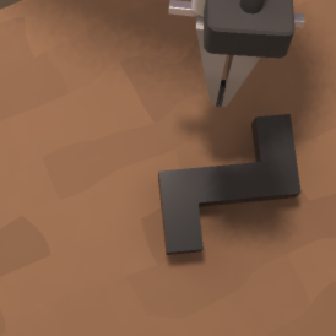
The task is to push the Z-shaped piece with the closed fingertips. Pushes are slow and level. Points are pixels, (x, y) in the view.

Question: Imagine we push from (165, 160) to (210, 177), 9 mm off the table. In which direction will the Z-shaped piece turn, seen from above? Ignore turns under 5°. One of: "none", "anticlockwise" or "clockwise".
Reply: anticlockwise
